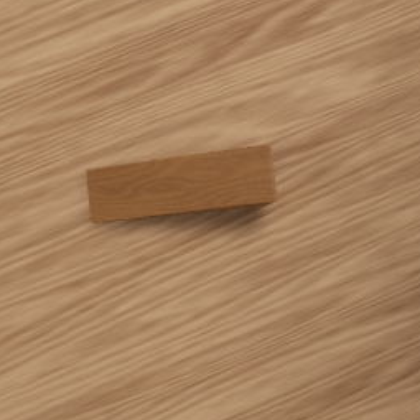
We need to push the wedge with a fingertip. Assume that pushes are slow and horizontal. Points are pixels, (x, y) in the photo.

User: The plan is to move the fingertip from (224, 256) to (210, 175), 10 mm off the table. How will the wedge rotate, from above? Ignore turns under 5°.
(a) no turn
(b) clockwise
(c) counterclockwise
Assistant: c
